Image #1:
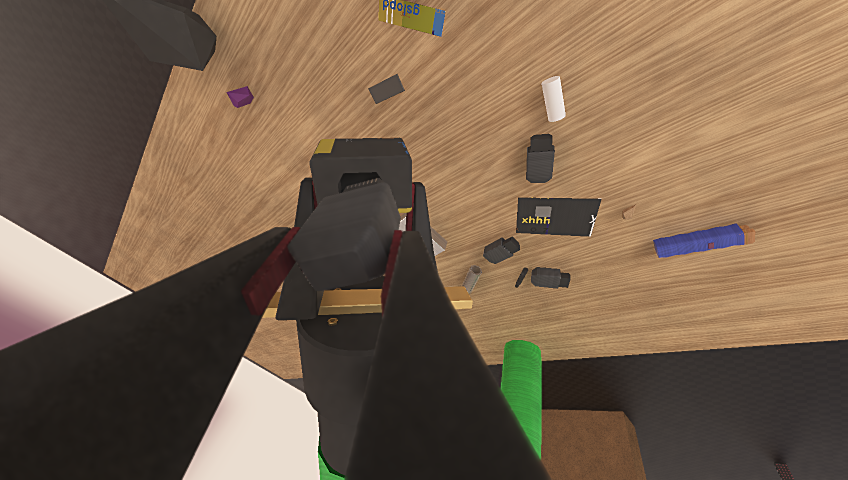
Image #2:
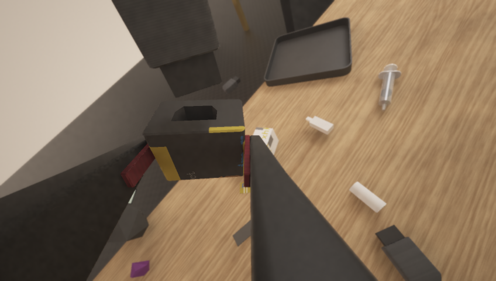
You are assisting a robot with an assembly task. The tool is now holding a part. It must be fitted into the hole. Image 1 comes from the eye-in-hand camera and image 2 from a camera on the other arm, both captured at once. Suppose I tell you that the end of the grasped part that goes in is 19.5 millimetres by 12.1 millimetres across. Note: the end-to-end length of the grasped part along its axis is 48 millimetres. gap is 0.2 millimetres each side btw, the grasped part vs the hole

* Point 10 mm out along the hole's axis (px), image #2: (191,92)
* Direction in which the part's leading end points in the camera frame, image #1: [0.02, -0.54, 0.84]
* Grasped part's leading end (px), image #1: (368,195)
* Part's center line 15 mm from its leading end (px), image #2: (181,46)
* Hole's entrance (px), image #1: (361,186)
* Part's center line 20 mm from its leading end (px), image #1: (357,219)
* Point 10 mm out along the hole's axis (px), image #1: (361,195)
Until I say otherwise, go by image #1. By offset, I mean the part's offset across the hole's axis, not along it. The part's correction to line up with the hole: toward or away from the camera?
Away
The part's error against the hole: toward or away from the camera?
Toward
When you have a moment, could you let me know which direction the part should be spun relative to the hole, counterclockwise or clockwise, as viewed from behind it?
Clockwise
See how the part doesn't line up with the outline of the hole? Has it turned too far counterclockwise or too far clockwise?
counterclockwise
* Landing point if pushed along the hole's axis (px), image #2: (202,111)
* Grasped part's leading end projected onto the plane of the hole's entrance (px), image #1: (368,183)
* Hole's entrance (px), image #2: (195,112)
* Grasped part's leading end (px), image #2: (197,85)
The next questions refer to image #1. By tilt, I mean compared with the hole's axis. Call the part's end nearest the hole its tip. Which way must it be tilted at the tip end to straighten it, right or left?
left
